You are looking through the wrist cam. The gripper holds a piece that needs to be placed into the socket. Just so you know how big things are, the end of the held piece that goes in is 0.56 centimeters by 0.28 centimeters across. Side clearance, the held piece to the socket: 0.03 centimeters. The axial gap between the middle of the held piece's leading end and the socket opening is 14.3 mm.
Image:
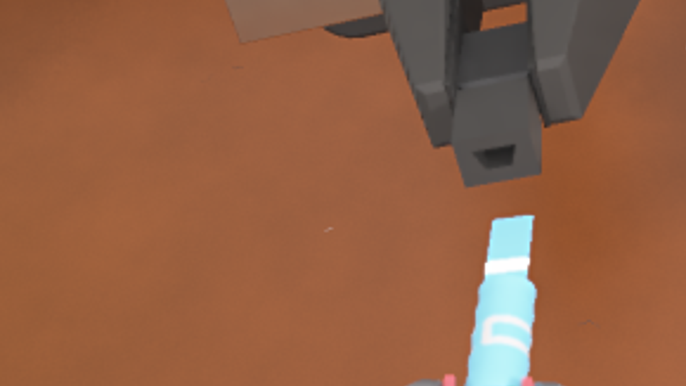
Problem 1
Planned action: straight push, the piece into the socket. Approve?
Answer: Not yet. Tilt the piece's back end 3° to the right and 4° nearer to the camera, pivoting on its tip. Shift the piece 3.1 mm to the left and 0.8 mm nearer to the camera. Then guide it straight in.
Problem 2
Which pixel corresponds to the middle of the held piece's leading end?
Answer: [515, 224]
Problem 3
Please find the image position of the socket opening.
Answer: [496, 158]
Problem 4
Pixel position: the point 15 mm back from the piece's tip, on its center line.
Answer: [505, 303]
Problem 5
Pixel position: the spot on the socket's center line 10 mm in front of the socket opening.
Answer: [493, 199]
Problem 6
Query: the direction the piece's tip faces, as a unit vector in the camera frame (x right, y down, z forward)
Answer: [0.13, -0.47, 0.87]
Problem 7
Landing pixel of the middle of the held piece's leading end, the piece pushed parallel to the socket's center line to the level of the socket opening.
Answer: [517, 163]
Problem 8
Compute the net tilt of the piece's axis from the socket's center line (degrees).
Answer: 5
